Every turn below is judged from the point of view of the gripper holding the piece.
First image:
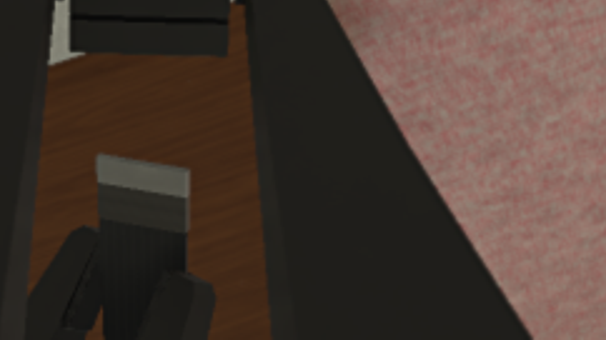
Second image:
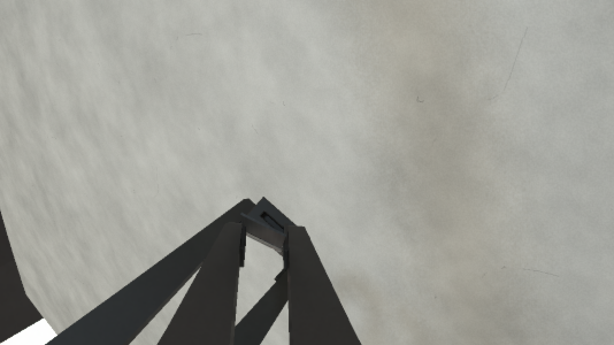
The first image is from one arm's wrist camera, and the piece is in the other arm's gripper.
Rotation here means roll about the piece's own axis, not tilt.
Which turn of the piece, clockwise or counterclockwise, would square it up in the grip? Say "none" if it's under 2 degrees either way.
counterclockwise
